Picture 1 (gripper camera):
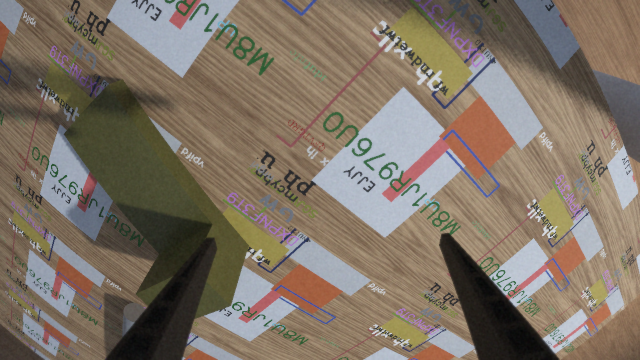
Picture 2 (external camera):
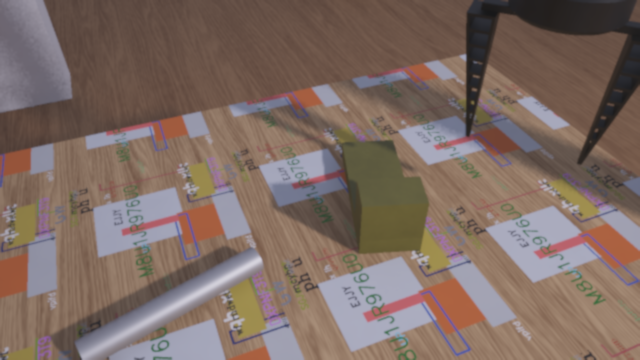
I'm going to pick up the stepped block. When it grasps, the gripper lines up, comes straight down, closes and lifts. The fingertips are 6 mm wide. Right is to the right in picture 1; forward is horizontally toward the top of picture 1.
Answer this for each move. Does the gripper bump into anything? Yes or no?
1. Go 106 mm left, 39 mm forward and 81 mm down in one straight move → Yes
